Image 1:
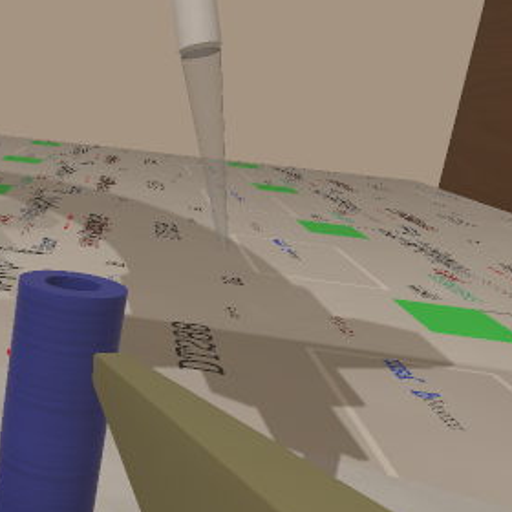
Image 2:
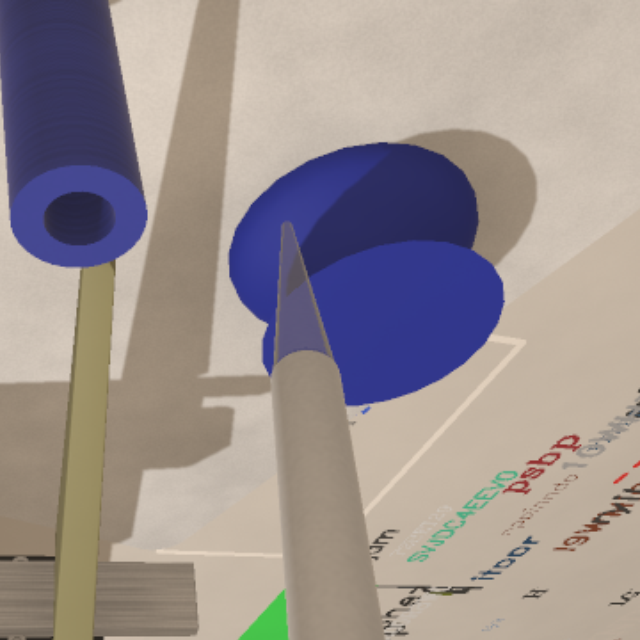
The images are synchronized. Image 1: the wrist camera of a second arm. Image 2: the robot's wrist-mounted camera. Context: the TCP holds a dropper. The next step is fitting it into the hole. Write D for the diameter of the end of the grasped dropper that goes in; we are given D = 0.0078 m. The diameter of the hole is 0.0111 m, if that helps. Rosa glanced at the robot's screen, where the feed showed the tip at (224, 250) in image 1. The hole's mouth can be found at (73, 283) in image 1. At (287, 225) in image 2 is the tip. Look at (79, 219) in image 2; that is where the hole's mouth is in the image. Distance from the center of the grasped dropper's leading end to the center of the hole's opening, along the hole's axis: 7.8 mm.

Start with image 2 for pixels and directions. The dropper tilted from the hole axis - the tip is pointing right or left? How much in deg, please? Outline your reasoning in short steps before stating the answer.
Tip at (287, 225)
50 mm back along its center line: (311, 428)
If it were straight, that would be at (370, 505)
The difference has a component of 52.5 px left
At about 8.45 px/mm, that's 52.5 / 8.45 = 6.2 mm
Its back end leans asin(6.2 / 50) = 7° that way, so its tip points right
Answer: right, 7°
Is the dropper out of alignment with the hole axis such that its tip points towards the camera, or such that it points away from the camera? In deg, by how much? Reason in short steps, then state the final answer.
If it were straight, the dropper would be seen about 45° from end-on
It's seen about 27° from end-on
Its back end leans 45 - 27 = 18° towards the camera, so its tip points away from the camera
Answer: away, 18°
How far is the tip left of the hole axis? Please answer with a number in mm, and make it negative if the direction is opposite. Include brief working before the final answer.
Tip at (287, 225), hole at (79, 219)
Gap along the axis ≈ 7.8 mm
Pushed straight in, it lands at (276, 191)
Its miss has a component of 198.4 px right
Scale that way ≈ 6.41 px/mm
Offset = 198.4 / 6.41 = 31.0 mm
Answer: -31.0
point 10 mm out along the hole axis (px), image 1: (80, 232)
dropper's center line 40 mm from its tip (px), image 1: (200, 50)
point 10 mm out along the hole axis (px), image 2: (85, 265)
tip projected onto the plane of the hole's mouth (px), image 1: (217, 288)
